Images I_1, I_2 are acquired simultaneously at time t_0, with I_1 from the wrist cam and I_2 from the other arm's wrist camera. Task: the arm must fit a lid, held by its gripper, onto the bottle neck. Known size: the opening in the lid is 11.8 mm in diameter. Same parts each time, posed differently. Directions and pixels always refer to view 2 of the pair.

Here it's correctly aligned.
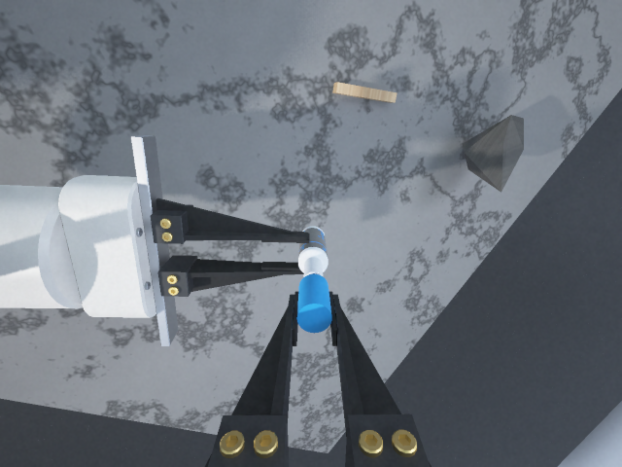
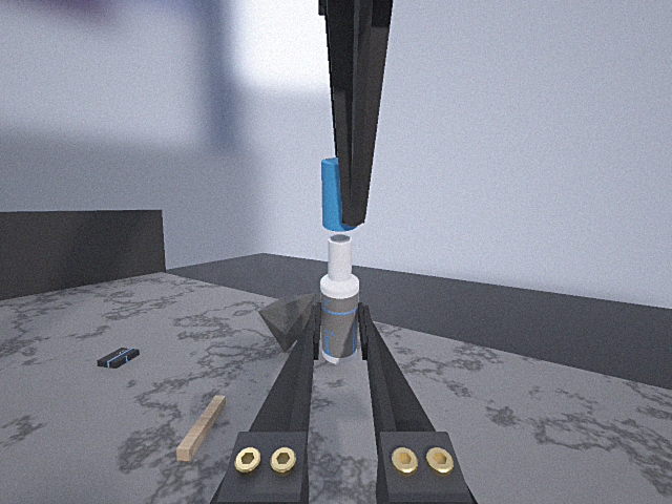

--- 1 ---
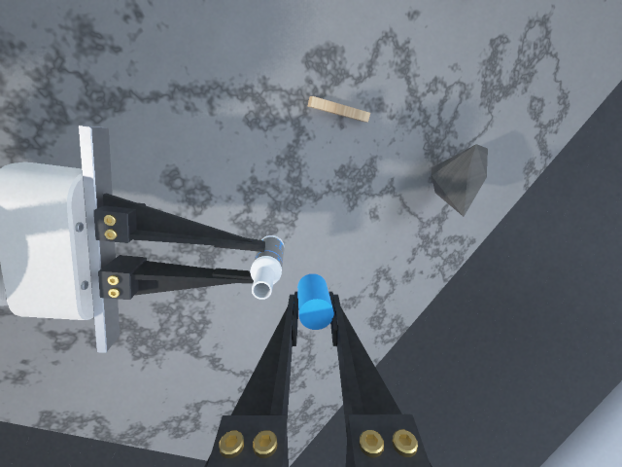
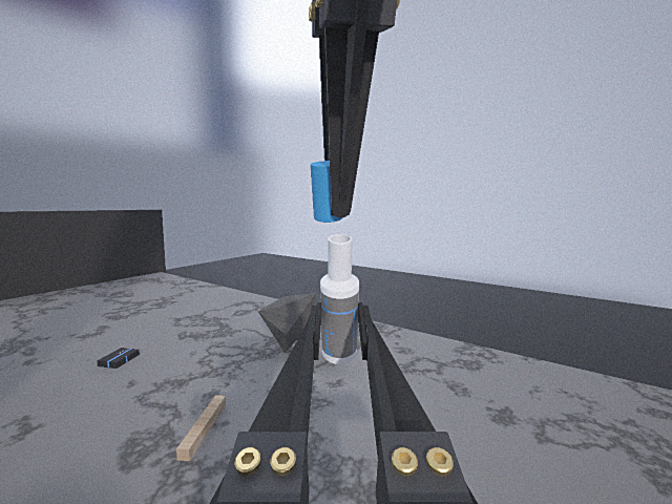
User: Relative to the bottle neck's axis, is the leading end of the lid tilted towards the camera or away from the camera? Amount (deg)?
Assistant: 1 degree towards
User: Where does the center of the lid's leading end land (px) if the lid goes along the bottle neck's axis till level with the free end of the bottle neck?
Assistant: [328, 218]

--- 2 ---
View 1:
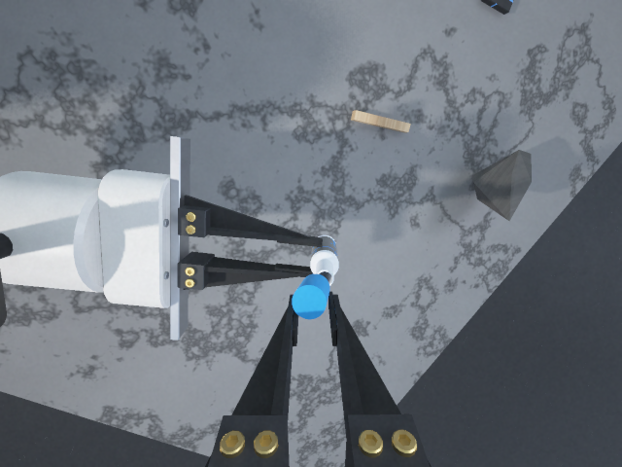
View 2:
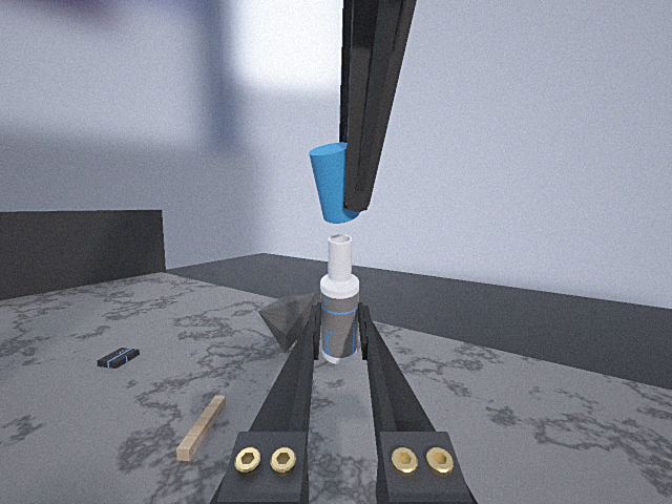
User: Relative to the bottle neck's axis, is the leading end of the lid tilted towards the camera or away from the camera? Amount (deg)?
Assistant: 6 degrees away
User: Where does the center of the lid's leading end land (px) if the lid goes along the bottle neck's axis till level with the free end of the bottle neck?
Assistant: [341, 243]

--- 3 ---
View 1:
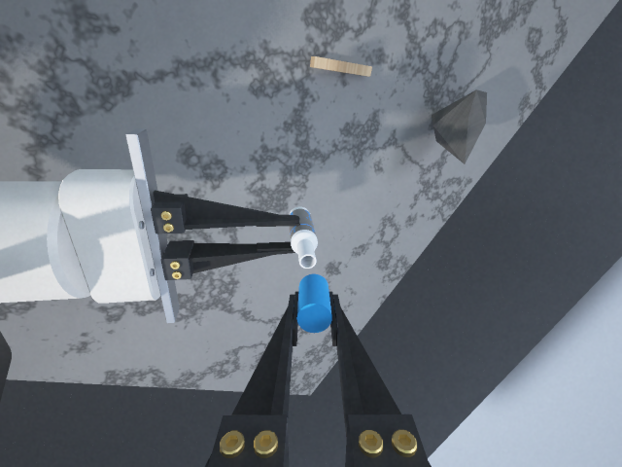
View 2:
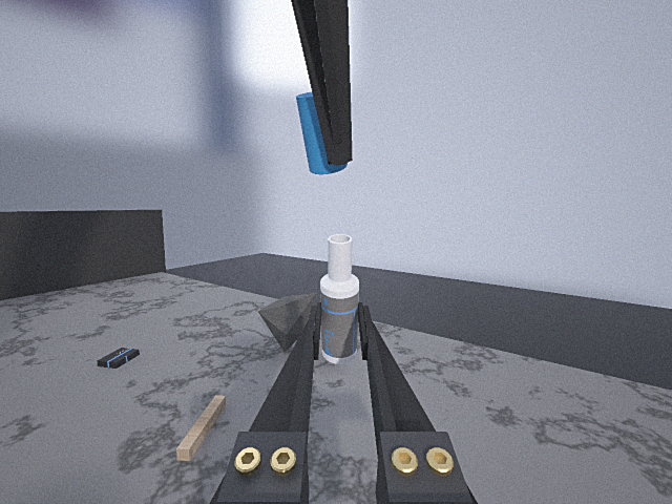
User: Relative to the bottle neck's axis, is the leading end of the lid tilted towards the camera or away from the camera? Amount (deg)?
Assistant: 7 degrees away
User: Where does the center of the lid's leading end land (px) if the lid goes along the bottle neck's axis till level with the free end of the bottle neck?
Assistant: [329, 238]

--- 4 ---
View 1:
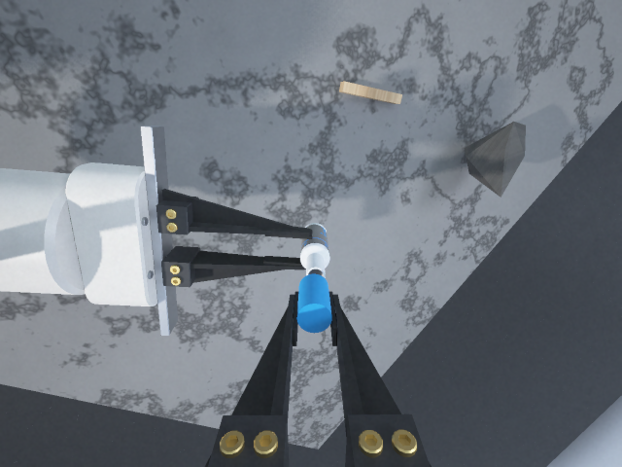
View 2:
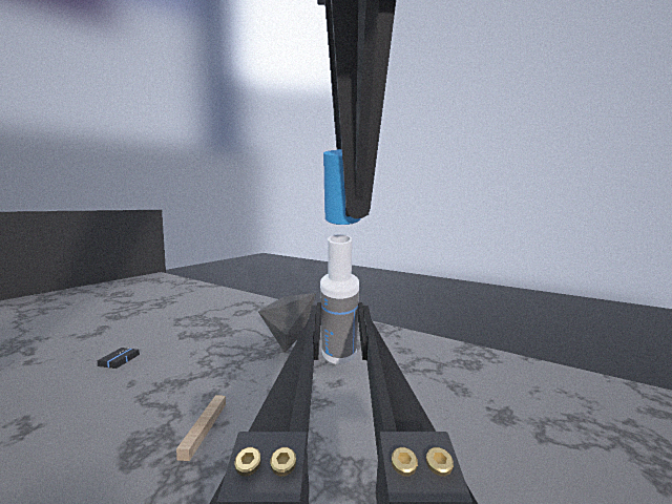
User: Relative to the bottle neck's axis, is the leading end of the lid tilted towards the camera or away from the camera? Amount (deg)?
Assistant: 0 degrees
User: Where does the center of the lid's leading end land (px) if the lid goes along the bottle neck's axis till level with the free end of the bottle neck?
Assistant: [342, 239]

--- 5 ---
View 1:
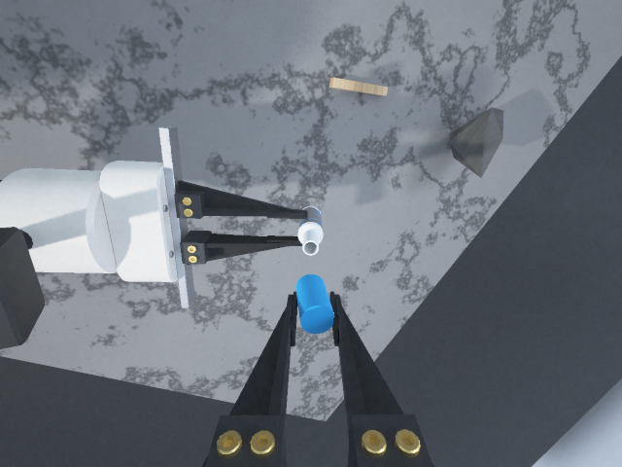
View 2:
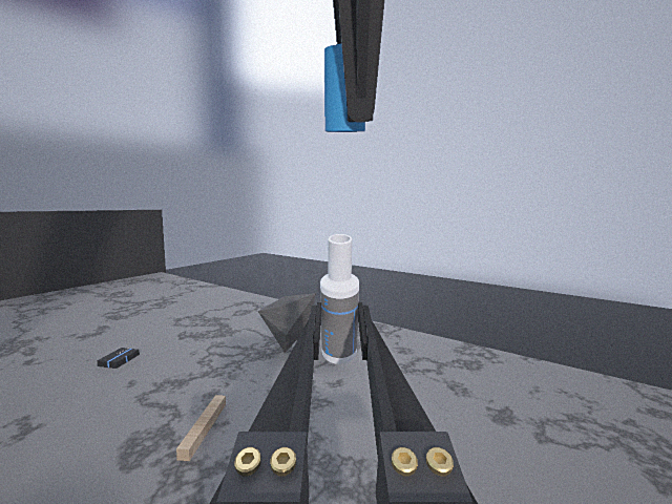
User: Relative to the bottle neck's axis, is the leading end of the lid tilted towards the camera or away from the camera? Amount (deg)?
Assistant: 7 degrees towards
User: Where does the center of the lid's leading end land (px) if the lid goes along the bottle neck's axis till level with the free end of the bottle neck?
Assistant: [343, 238]
